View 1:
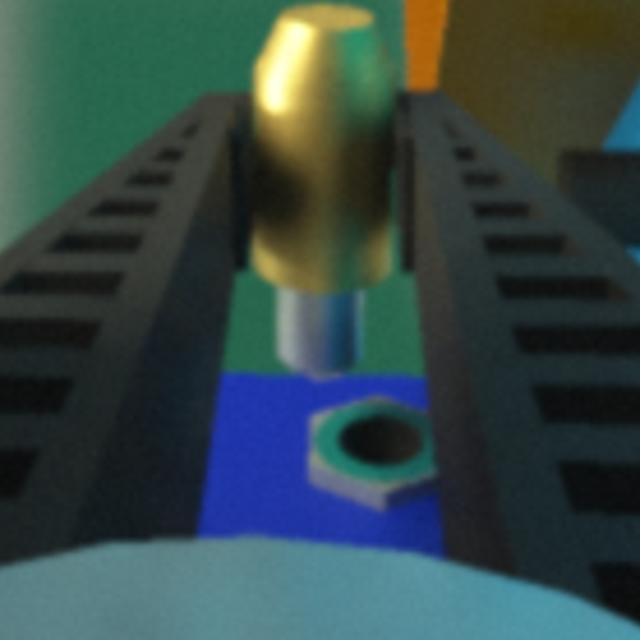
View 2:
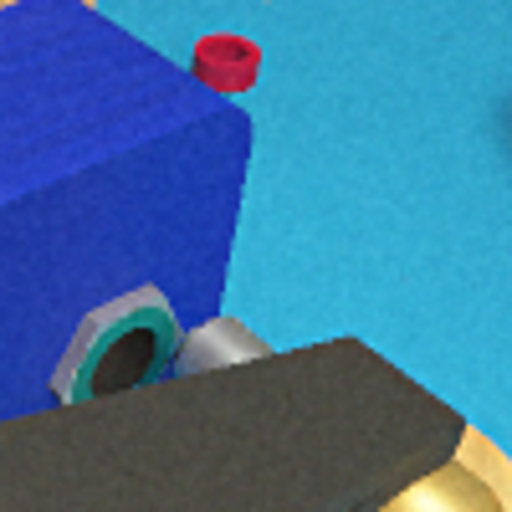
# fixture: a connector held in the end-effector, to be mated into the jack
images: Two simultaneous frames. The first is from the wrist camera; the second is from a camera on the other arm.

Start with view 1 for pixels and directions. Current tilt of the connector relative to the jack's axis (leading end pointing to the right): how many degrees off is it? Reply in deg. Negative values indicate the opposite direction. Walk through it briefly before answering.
Leading end at (319, 363)
30 mm back along its center line: (324, 140)
If it were straight, that would be at (313, 139)
The difference has a component of 10.8 px to the right
At about 8.0 px/mm, that's 10.8 / 8.0 = 1.4 mm
Its rear end leans asin(1.4 / 30) = 3° that way, so its leading end points to the left
Answer: -3
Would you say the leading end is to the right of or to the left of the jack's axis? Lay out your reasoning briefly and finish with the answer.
Leading end at (319, 363), jack at (380, 440)
Gap along the axis ≈ 8.4 mm
Pushed straight in, it lands at (320, 423)
Its miss has a component of 59.4 px to the left
Scale that way ≈ 7.84 px/mm
Offset = 59.4 / 7.84 = 7.6 mm
Answer: Left
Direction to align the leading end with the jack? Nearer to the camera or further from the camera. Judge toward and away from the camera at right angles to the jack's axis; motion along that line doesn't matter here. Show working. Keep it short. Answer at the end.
View 1: leading end at (319, 363), jack at (380, 440)
View 2: leading end at (198, 344), jack at (123, 364)
Let g be the gap along the axis, d the offset away from view 1's camera, and s the offset to the right in view 1
s ≈ -7.6 mm
In view 1 it looks 8.8 mm out along the axis: 0.84 g + 0.54 d + 0.01 s = 8.8
In view 2 it looks -7.5 mm across the axis (down is positive): -0.77 d + 0.64 s = -7.5
Solving: g = 8.4 mm, d = 3.4 mm
Answer: Nearer
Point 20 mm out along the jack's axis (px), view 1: (378, 291)
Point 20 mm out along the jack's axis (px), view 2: (234, 456)
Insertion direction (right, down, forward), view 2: [-0.60, -0.59, 0.54]
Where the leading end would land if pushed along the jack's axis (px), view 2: (151, 307)
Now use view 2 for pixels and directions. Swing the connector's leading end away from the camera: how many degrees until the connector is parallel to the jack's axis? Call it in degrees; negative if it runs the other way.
+2
